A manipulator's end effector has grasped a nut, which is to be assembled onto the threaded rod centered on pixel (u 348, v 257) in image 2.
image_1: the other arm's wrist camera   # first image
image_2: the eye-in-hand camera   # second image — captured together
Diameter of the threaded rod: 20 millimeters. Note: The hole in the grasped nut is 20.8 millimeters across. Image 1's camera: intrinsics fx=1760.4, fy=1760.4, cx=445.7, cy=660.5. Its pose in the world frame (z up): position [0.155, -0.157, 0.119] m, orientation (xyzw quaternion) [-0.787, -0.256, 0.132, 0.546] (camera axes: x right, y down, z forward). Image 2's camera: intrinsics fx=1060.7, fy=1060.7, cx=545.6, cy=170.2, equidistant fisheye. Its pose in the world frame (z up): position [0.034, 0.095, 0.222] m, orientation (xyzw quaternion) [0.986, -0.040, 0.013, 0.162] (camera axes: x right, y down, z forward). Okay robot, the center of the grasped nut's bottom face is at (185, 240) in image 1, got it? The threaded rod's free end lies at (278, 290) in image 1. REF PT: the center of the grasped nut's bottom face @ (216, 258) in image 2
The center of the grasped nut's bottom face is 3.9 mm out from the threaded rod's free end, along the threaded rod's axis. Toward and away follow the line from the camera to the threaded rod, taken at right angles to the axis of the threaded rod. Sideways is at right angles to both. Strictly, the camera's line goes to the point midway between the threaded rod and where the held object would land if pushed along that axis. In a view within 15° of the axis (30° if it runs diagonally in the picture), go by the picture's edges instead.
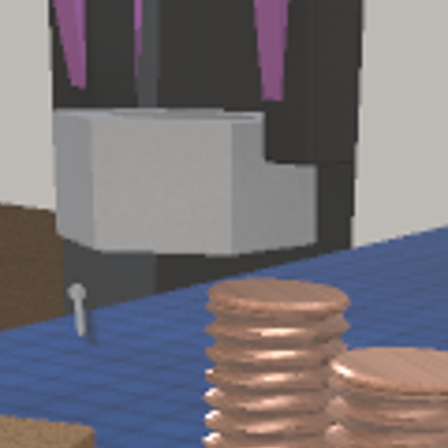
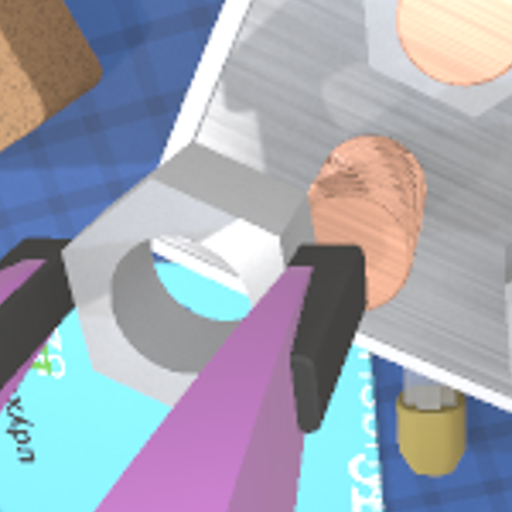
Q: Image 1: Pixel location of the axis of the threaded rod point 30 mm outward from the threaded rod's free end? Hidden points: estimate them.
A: (287, 59)
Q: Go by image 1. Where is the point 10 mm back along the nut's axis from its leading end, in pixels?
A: (184, 167)
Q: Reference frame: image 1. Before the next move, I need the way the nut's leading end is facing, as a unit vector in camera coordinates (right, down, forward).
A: [-0.03, 0.94, 0.34]
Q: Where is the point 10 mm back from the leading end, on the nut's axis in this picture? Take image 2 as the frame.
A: (195, 286)
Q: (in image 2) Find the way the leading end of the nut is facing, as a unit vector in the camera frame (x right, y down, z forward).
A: [0.01, -0.32, 0.95]
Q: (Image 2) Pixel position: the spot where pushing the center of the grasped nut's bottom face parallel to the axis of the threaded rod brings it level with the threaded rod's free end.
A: (222, 248)
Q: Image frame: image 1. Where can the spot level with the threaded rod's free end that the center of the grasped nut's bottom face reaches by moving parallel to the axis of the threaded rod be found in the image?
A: (185, 267)
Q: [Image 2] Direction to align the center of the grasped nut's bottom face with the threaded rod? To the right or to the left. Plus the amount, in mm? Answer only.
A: right, 17.9 mm
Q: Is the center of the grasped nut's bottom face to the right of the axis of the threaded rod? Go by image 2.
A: no
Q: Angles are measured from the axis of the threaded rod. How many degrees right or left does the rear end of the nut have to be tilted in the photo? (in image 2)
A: 3° right.
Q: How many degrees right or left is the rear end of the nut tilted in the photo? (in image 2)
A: 3° left.
